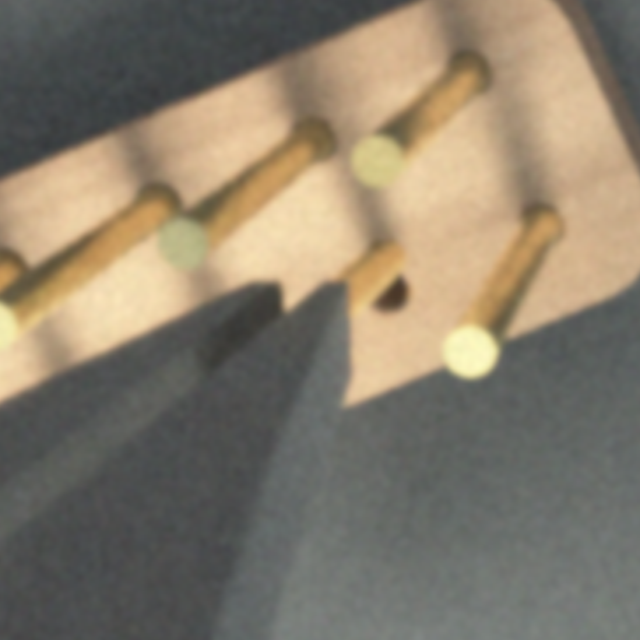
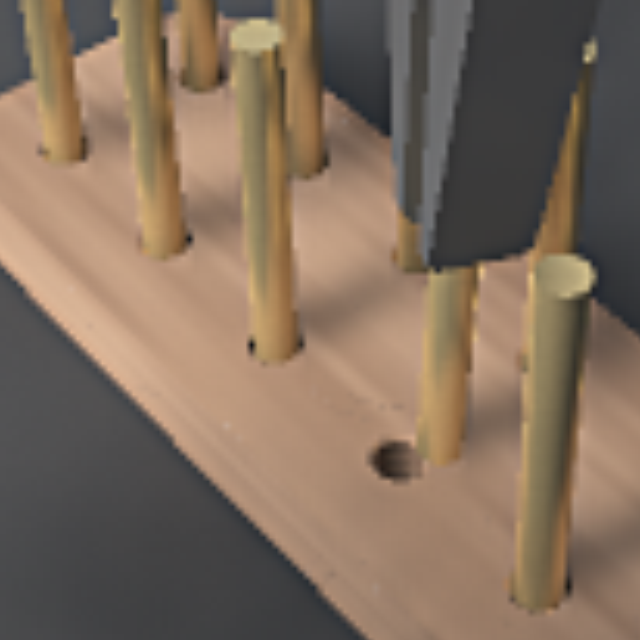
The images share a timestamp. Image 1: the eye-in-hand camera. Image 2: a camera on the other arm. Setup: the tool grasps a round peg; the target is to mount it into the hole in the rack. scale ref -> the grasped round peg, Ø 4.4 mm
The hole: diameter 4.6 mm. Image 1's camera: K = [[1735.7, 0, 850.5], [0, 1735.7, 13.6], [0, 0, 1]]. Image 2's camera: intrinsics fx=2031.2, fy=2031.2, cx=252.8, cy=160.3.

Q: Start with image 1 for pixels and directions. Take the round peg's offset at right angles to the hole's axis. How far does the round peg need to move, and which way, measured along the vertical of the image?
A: 3.8 mm toward the bottom
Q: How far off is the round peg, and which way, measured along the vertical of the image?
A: 3.8 mm toward the top
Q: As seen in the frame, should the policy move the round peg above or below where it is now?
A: Below
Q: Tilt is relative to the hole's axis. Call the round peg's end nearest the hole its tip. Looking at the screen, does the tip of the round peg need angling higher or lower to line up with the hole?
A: Higher
